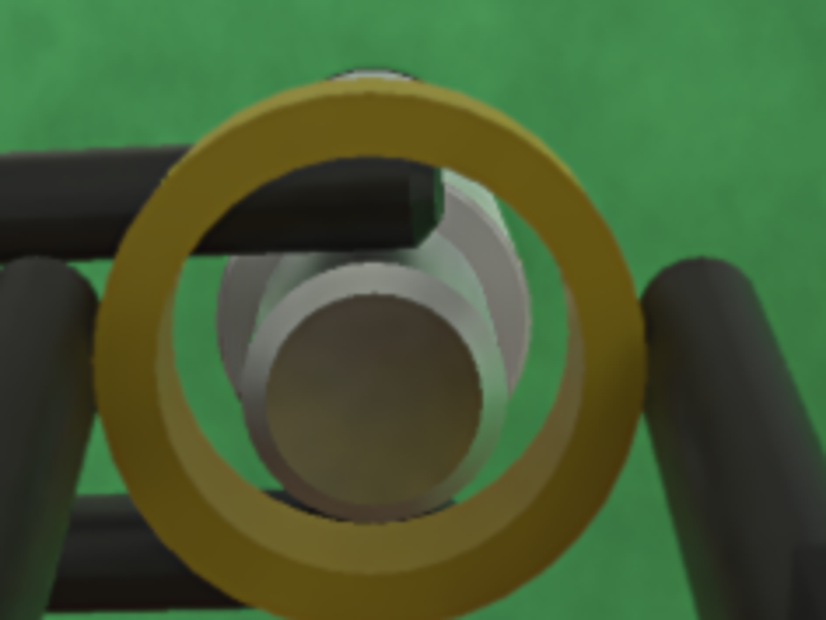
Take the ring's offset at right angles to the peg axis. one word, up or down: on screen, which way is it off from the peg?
up
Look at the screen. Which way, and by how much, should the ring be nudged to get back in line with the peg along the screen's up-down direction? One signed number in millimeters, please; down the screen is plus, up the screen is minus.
+6.2 mm
